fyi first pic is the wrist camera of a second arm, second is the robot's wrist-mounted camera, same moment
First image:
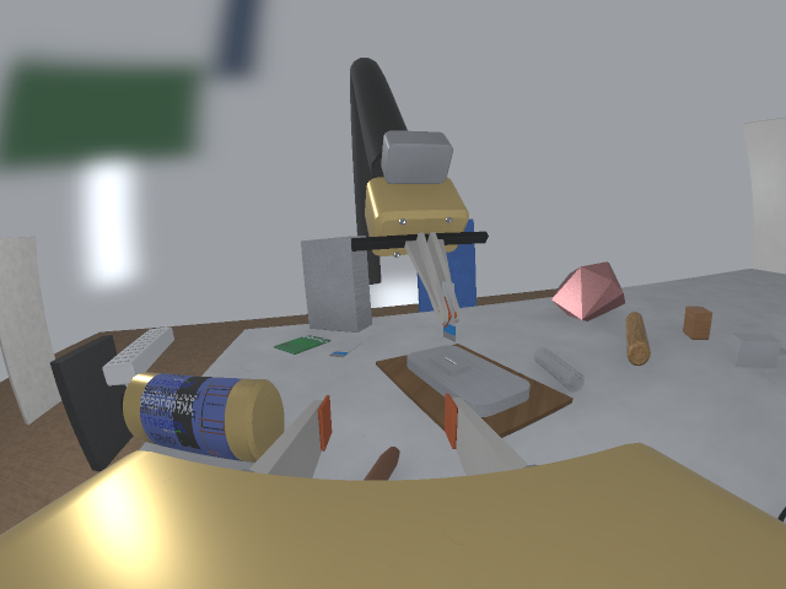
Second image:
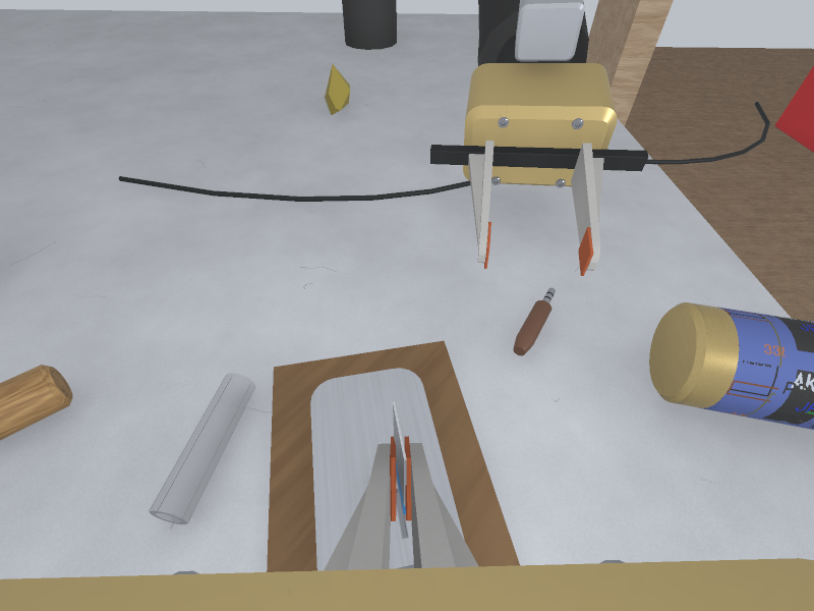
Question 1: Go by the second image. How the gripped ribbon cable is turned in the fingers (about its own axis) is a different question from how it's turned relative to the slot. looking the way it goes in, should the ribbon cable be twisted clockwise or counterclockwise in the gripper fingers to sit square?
clockwise
